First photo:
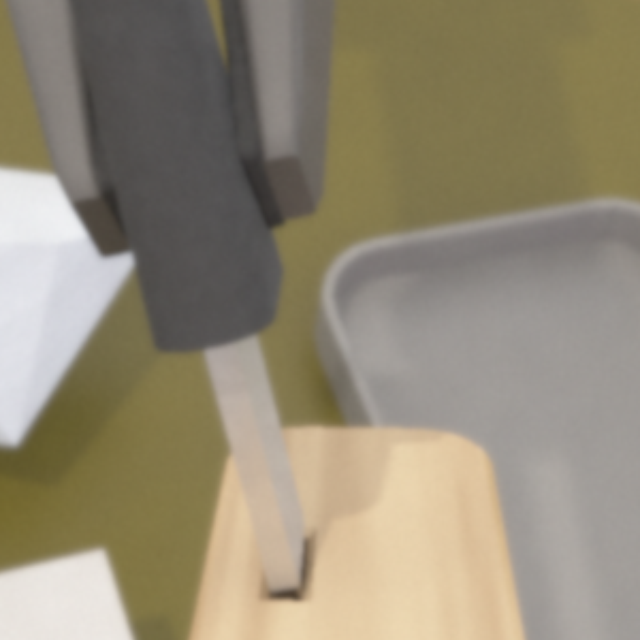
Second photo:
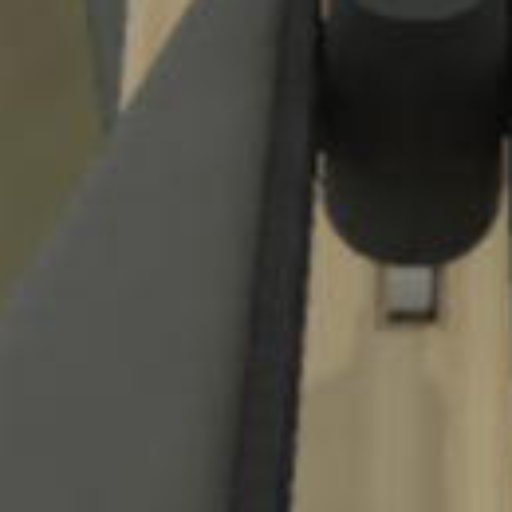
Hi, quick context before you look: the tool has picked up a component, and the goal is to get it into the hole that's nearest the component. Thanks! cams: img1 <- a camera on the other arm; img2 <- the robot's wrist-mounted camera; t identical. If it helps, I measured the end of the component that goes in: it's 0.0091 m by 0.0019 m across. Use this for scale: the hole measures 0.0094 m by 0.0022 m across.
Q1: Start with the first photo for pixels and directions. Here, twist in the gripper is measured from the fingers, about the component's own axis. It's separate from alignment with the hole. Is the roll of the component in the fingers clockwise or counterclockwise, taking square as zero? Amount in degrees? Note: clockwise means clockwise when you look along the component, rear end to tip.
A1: 0°
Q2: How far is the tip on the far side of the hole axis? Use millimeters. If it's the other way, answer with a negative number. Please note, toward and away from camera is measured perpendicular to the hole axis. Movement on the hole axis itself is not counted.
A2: -0.1
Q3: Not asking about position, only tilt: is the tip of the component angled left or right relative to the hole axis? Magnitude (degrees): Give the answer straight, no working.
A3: Right, 13°
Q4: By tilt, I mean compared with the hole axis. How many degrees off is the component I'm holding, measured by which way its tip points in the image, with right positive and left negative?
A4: 13°
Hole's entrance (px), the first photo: (289, 561)
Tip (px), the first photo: (288, 557)
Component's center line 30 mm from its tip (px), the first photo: (166, 97)
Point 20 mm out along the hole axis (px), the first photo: (286, 261)
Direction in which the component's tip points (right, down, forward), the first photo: [0.21, 0.89, 0.40]
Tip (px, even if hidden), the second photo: (410, 210)
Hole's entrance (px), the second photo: (412, 213)
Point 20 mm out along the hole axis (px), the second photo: (302, 62)
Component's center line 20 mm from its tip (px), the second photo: (414, 50)
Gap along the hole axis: 0.3 mm
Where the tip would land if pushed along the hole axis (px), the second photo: (412, 212)
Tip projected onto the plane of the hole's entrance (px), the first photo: (288, 562)
